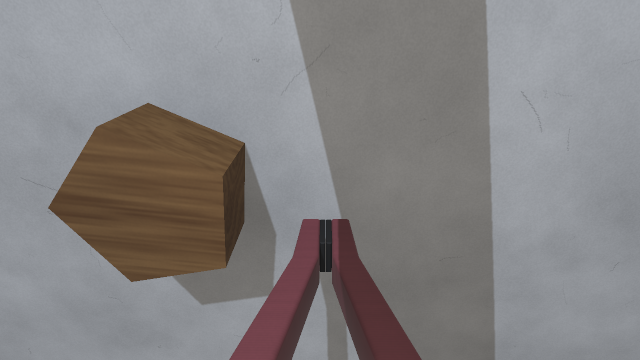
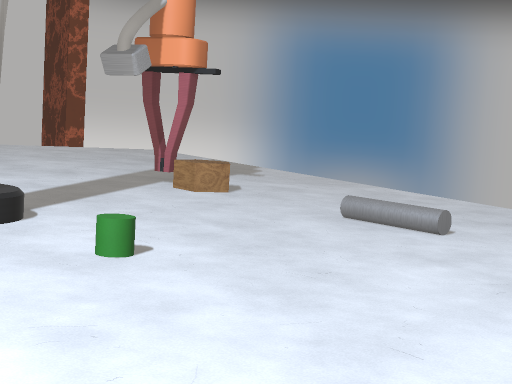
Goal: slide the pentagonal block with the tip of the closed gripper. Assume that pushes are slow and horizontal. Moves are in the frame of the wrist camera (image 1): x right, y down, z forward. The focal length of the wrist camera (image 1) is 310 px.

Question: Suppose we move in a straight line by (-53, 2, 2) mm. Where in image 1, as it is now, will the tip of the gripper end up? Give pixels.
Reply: (199, 237)

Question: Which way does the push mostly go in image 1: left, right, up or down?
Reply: left

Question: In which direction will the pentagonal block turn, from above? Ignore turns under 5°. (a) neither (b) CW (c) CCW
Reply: b
